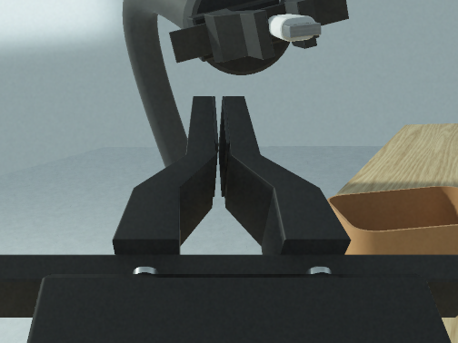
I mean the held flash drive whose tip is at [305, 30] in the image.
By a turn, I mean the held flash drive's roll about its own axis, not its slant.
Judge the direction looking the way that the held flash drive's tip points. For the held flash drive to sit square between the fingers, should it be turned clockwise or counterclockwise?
Clockwise

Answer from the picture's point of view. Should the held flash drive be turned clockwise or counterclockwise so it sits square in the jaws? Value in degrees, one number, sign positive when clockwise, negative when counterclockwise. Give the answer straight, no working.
-8
